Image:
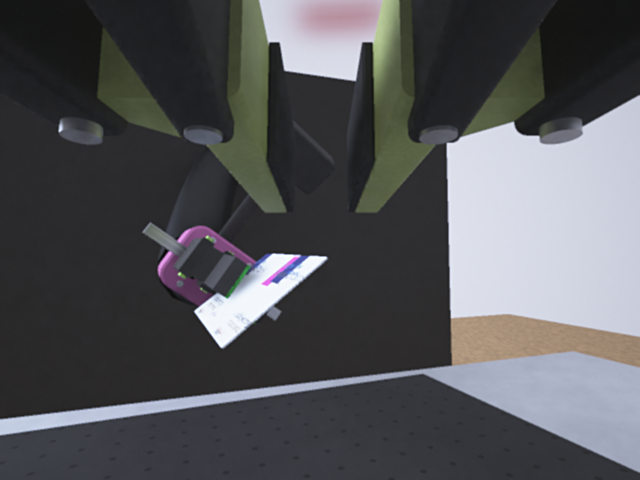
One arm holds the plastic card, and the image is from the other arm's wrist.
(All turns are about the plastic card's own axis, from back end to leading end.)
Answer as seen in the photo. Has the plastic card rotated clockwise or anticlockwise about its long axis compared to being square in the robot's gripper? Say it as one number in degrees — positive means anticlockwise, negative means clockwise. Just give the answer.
-17
